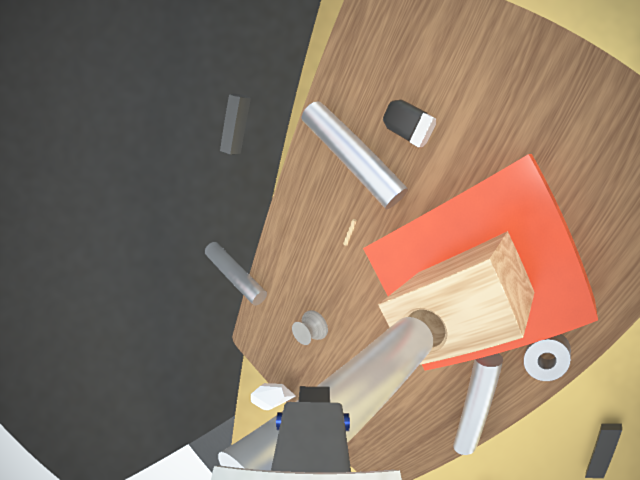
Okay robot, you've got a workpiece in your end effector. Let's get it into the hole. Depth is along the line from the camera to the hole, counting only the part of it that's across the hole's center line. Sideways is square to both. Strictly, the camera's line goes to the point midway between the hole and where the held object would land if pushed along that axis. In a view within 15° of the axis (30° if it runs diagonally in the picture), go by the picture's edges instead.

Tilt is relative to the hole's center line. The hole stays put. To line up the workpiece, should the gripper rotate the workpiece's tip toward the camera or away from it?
Rotate the tip 2.2° toward the camera.
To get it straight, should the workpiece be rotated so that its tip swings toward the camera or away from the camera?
Toward the camera
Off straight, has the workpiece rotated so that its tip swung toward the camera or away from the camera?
Away from the camera
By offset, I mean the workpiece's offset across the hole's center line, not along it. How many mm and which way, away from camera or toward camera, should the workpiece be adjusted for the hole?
2.2 mm away from the camera.
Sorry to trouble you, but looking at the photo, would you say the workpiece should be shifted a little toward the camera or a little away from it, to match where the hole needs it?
away
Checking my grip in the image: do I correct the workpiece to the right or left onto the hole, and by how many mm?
Right, 2.1 mm
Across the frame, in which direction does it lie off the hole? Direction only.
left
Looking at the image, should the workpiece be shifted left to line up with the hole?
No
